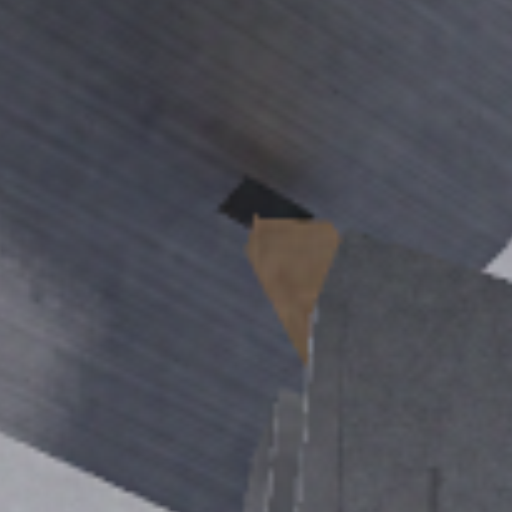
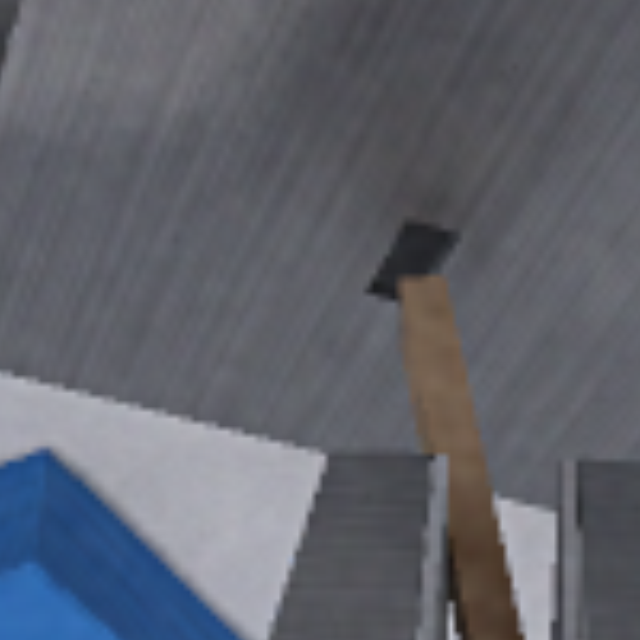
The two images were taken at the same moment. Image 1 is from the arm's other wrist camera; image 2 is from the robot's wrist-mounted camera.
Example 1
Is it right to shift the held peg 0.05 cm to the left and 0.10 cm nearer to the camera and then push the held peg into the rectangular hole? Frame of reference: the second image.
No. Swing the held peg's tail end 6 degrees to the left and 4 degrees nearer to the camera, pivoting on its tip. Twist it 24 degrees clockwise, as seen from its tail end. Then make that move, and guide it straight in.
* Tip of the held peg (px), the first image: (288, 237)
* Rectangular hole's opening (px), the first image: (266, 212)
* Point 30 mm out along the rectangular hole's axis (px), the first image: (358, 467)
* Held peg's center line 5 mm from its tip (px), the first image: (306, 269)
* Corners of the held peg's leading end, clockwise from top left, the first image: (254, 217), (330, 222), (320, 256), (245, 252)
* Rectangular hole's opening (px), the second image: (412, 264)
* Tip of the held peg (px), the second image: (421, 310)
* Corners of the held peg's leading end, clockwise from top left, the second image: (398, 279), (444, 274), (444, 339), (399, 344)
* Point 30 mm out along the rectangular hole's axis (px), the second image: (431, 569)
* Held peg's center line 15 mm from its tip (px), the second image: (453, 463)
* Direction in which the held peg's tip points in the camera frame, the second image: [-0.20, -0.81, 0.56]
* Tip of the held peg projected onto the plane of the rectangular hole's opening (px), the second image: (419, 273)
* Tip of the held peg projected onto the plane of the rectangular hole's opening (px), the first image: (277, 208)
